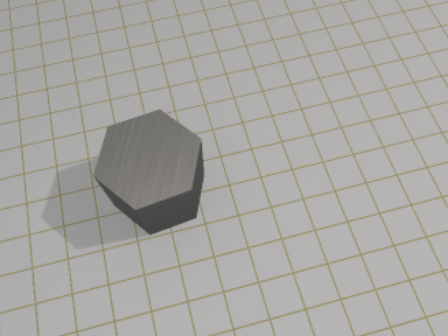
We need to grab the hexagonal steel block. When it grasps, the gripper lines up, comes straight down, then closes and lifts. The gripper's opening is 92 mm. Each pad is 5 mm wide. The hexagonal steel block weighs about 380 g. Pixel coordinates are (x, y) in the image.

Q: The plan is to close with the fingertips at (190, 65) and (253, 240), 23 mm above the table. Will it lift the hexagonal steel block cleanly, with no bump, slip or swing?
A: No.
